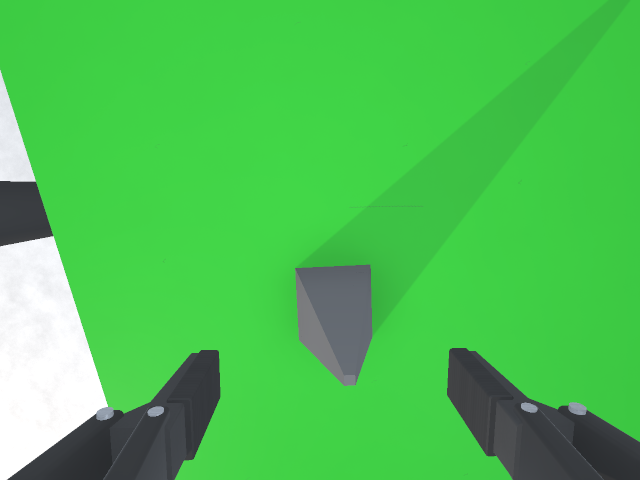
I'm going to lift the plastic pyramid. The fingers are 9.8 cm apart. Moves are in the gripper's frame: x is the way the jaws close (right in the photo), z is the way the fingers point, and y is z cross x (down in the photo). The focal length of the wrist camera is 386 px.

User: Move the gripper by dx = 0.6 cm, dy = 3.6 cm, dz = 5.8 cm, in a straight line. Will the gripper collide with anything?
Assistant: No.

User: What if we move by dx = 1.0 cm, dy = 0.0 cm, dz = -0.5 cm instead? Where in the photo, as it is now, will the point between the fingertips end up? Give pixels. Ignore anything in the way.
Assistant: (358, 378)

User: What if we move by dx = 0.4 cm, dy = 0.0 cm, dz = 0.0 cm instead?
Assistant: (344, 373)

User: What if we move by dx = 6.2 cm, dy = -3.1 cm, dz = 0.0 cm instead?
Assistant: (482, 302)

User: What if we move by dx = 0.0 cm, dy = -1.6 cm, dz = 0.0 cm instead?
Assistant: (334, 337)

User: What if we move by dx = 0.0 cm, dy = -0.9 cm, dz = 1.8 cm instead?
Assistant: (332, 336)

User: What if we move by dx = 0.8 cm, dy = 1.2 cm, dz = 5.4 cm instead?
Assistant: (342, 347)
